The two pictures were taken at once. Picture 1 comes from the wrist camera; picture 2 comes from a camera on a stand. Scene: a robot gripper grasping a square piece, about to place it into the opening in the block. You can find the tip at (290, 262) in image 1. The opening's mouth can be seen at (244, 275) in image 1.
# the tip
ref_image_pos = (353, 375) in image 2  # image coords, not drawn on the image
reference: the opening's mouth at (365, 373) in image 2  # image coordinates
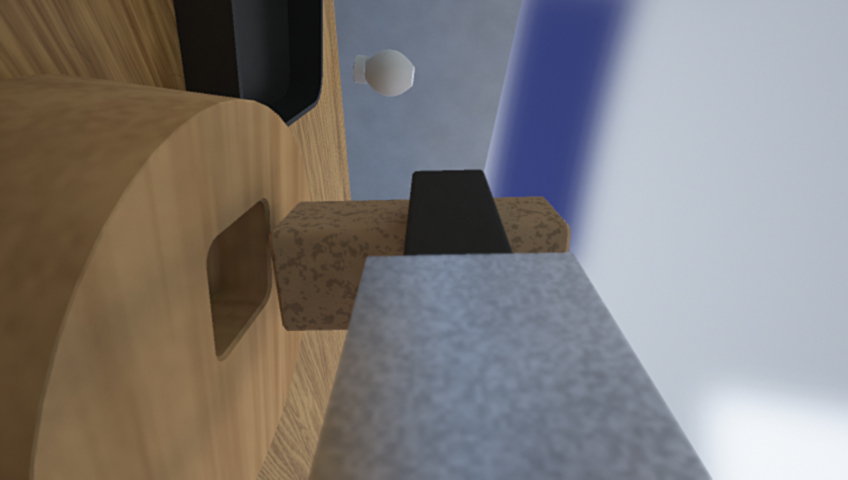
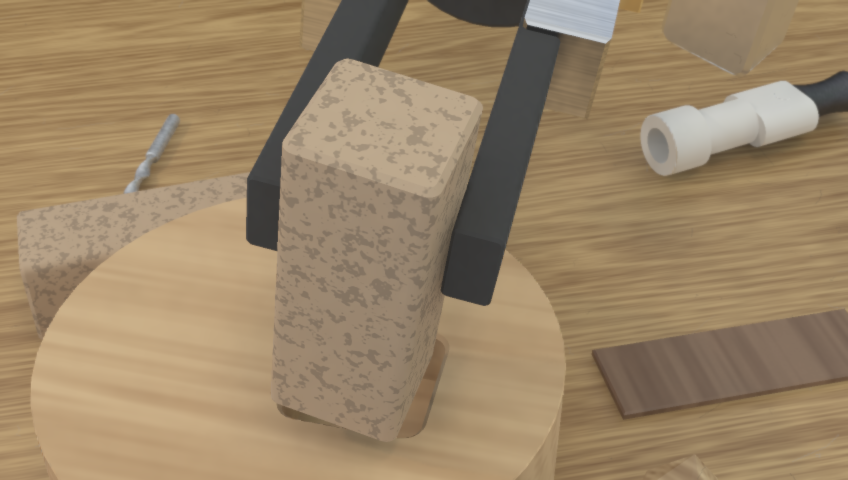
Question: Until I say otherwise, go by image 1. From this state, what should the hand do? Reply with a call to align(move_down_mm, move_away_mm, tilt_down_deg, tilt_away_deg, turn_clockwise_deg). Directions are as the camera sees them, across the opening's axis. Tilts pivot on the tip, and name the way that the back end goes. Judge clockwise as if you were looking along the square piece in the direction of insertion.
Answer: align(5.4, -8.0, 10, 0, -5)
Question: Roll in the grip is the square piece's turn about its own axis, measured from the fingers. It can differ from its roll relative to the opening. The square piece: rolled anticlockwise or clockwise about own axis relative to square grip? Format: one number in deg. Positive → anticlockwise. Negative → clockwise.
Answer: -5
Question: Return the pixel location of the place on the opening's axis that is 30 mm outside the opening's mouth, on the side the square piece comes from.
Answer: (354, 292)
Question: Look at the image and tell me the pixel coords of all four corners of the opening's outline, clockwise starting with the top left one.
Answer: (206, 248), (267, 196), (271, 294), (219, 365)
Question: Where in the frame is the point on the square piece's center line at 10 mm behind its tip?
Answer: (325, 262)
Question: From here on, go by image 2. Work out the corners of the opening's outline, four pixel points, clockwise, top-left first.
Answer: (318, 315), (449, 337), (417, 438), (275, 412)
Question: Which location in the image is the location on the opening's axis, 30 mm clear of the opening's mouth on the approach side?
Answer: (361, 277)
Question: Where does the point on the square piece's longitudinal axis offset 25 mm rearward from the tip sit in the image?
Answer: (362, 303)
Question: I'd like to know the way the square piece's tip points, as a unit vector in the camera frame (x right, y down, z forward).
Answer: [-0.12, 0.69, 0.71]
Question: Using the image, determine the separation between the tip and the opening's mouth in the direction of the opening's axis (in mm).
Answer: 9.0 mm
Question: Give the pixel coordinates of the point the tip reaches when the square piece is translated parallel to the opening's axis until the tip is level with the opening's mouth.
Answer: (354, 403)
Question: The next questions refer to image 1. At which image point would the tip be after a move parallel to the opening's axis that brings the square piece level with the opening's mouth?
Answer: (259, 258)
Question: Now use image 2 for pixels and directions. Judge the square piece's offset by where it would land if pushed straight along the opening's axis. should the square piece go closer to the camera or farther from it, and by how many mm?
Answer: farther from the camera, 9.3 mm
